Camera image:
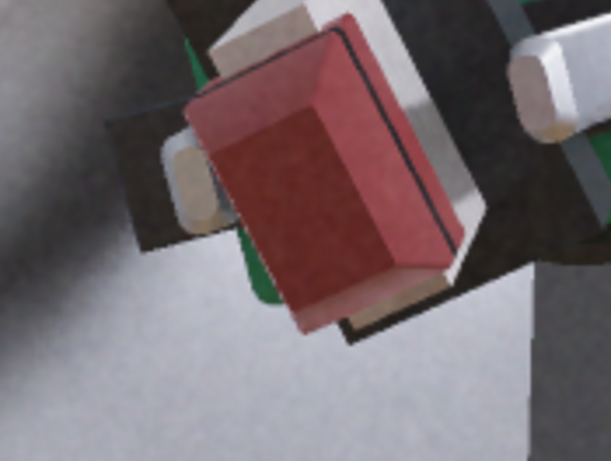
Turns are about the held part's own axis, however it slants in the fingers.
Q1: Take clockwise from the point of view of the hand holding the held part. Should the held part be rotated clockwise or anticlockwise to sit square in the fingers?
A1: anticlockwise
